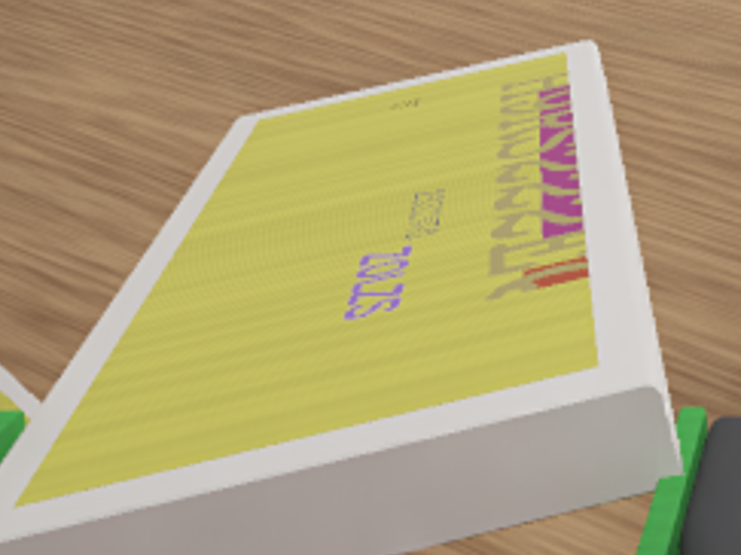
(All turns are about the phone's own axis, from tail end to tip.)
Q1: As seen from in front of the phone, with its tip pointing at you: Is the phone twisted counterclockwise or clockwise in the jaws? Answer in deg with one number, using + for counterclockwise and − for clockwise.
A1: -10

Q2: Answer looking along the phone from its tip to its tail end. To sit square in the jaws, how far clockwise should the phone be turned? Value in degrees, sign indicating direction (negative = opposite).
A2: -10
